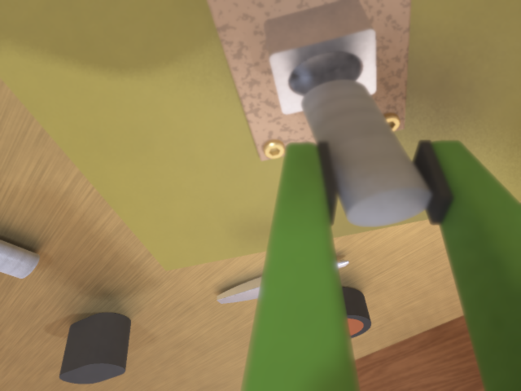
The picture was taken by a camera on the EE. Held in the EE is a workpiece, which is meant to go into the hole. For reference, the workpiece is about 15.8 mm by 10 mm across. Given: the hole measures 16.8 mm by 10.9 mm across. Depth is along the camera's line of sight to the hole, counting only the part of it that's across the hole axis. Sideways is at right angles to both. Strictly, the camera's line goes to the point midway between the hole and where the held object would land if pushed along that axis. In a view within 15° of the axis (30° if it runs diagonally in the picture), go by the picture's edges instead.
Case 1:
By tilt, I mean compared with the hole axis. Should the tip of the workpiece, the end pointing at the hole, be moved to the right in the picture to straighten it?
Yes

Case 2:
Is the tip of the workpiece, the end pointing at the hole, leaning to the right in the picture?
No

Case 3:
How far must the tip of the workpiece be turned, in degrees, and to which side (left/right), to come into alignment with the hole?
5.9 degrees, right

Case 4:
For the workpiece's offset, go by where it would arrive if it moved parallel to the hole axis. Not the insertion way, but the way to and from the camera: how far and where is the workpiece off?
3 mm too far from the camera

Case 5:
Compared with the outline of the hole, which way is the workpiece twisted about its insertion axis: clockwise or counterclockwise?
It's twisted clockwise.

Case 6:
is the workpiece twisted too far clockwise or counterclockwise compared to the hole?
clockwise
